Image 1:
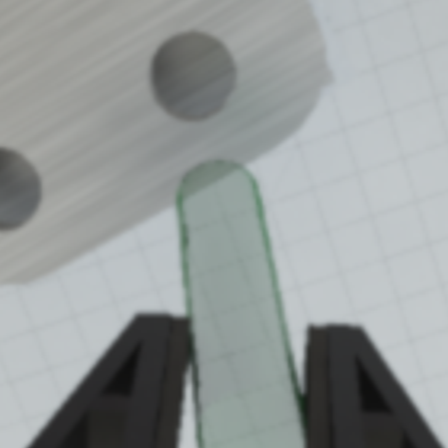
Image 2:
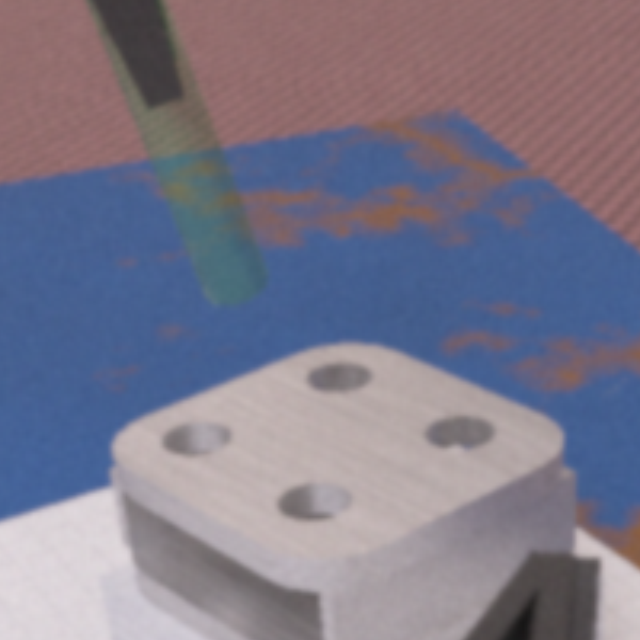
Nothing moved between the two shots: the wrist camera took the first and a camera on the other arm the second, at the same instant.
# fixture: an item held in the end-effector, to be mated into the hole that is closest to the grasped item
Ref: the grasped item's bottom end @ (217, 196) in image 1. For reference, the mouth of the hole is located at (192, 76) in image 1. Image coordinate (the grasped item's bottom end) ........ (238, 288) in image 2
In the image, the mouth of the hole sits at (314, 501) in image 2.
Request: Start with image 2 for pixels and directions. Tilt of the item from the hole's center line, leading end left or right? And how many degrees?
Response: right, 13°

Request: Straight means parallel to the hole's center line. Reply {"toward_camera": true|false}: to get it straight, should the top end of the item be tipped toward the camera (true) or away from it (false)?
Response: {"toward_camera": false}

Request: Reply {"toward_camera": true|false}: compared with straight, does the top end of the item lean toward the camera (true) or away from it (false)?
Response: {"toward_camera": true}

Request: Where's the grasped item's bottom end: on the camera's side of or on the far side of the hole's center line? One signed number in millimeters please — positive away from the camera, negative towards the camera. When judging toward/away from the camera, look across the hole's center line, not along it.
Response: -6.1

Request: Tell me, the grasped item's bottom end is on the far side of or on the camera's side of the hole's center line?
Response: camera's side

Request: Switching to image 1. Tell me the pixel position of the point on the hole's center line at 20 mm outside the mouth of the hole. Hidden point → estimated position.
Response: (185, 95)

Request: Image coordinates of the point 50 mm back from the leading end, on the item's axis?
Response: (250, 424)

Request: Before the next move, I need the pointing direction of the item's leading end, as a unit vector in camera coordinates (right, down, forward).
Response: [-0.01, -0.56, 0.83]

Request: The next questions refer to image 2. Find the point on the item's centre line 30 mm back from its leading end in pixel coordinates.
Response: (172, 117)

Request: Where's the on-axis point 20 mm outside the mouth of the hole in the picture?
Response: (304, 399)

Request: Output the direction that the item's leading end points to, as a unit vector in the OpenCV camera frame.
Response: [0.24, 0.70, 0.67]

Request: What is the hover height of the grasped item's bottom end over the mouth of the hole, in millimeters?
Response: 43.4 mm

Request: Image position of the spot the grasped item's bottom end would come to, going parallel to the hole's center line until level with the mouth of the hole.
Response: (267, 523)

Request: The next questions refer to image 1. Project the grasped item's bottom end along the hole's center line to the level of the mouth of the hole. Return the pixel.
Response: (226, 137)

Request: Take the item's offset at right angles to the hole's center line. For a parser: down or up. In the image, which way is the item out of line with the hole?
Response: down

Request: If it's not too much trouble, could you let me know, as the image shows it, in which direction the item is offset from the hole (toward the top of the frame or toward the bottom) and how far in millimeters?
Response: Toward the bottom of the frame, 9.1 mm
